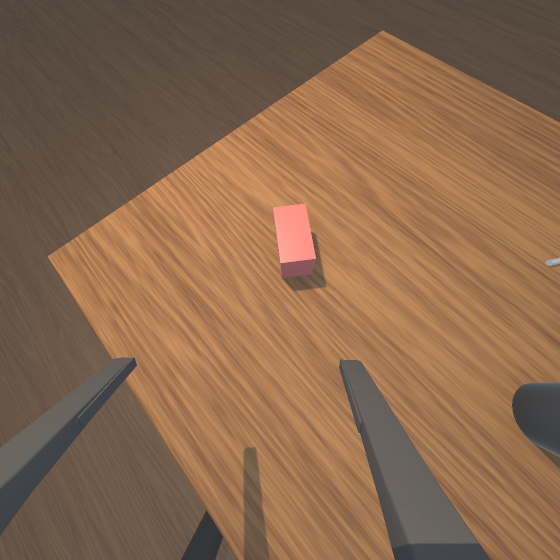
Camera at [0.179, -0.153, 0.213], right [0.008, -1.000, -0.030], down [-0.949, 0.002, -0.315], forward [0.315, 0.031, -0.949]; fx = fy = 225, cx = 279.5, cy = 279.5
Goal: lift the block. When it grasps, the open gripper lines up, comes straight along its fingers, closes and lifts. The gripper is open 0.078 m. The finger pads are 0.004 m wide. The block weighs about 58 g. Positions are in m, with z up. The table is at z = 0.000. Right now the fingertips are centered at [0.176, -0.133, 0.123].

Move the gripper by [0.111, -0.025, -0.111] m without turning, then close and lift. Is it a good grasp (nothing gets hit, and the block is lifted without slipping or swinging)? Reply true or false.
true

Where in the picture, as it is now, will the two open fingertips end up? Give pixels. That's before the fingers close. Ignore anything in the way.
[253, 240] and [331, 240]

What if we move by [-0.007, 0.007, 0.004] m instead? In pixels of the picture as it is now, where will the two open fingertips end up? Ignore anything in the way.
[105, 382] and [323, 385]

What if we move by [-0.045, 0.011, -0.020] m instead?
[118, 477] and [309, 482]

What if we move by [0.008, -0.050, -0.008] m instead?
[268, 343] and [455, 344]

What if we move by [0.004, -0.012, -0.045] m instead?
[207, 351] and [343, 352]
